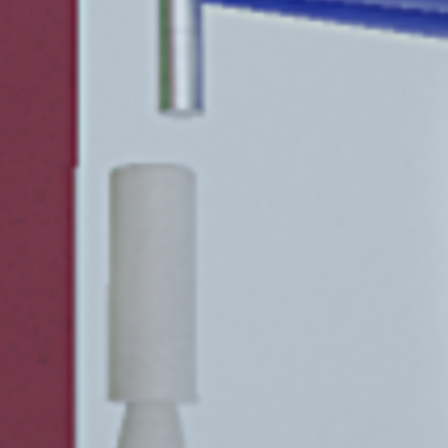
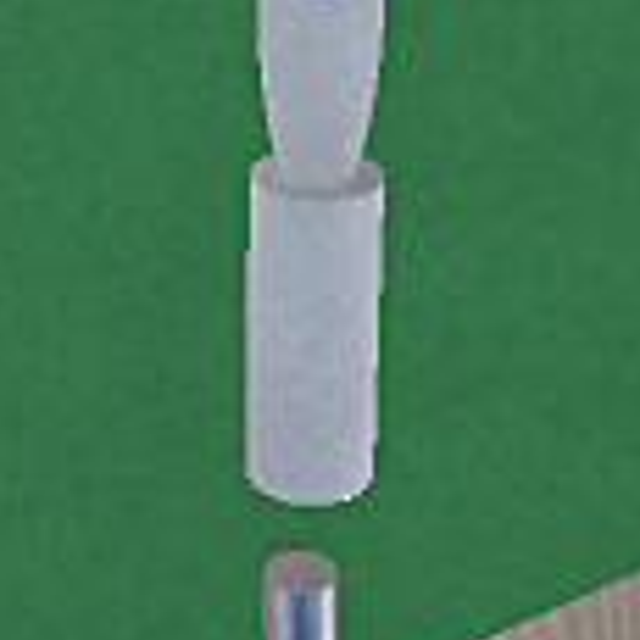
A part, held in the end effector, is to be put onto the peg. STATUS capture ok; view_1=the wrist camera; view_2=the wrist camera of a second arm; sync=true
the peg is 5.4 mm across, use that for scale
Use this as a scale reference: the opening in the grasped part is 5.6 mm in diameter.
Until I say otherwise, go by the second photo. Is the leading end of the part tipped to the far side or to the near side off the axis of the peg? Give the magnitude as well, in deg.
1 deg to the near side
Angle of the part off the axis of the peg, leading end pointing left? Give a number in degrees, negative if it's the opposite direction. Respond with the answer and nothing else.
2
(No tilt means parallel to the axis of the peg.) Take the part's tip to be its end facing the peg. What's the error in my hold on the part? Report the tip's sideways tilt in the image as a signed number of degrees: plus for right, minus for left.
-2°
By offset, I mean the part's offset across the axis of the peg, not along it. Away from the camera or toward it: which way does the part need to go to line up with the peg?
toward
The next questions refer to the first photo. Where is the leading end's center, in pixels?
(153, 171)
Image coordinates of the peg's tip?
(182, 113)
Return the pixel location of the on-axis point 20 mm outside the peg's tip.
(185, 296)
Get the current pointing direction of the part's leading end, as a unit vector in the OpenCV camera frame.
[0.02, -0.95, 0.32]
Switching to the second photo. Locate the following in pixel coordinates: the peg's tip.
(300, 572)
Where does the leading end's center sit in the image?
(309, 472)
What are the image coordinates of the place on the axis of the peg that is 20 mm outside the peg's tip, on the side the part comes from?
(298, 336)
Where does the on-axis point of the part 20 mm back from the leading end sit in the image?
(315, 231)
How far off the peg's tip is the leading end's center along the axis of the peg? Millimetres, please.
7 mm
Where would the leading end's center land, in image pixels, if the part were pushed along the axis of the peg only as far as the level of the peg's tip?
(310, 545)
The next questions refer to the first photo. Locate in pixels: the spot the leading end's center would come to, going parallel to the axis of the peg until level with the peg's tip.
(152, 112)
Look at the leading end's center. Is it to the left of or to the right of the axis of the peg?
left
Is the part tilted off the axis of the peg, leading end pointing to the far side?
yes
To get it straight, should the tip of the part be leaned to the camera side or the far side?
Lean it 2° to the camera side.
